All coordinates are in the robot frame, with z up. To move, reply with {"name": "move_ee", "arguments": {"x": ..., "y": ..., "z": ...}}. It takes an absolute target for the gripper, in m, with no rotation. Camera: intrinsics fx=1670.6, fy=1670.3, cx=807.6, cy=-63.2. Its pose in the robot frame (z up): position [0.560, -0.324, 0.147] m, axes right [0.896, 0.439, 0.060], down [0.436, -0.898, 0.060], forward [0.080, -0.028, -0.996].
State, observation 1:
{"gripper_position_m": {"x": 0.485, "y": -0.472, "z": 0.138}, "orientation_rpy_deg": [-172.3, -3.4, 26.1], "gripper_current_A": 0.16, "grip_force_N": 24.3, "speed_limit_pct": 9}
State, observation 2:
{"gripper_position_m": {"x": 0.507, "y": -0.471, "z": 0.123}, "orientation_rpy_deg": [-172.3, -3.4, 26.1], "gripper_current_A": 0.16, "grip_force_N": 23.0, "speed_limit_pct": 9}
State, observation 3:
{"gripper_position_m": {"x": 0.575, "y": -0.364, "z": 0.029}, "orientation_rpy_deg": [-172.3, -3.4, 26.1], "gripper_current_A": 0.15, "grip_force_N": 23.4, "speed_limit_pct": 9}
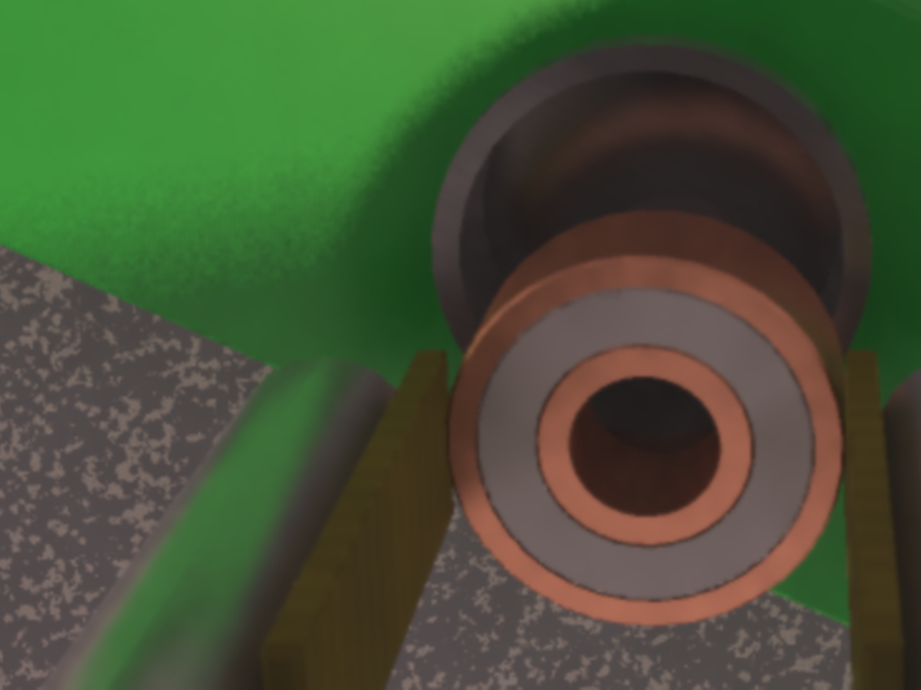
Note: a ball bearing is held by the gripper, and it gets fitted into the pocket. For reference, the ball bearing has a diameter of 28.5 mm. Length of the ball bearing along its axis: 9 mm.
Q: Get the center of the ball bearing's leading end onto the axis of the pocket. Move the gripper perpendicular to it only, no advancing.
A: {"name": "move_ee", "arguments": {"x": 0.570, "y": -0.355, "z": 0.030}}
